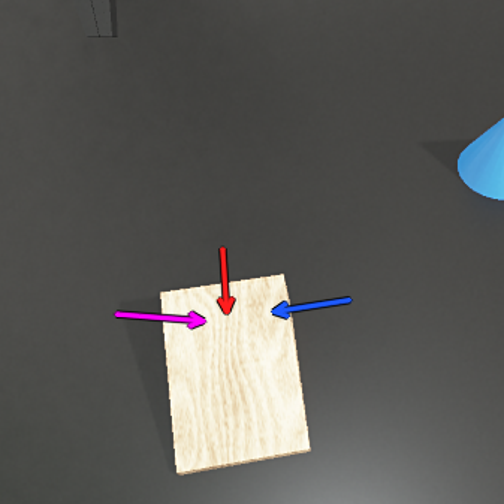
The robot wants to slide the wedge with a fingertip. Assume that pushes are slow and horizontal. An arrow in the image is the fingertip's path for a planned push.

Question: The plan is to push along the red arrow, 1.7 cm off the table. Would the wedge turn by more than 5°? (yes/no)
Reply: no
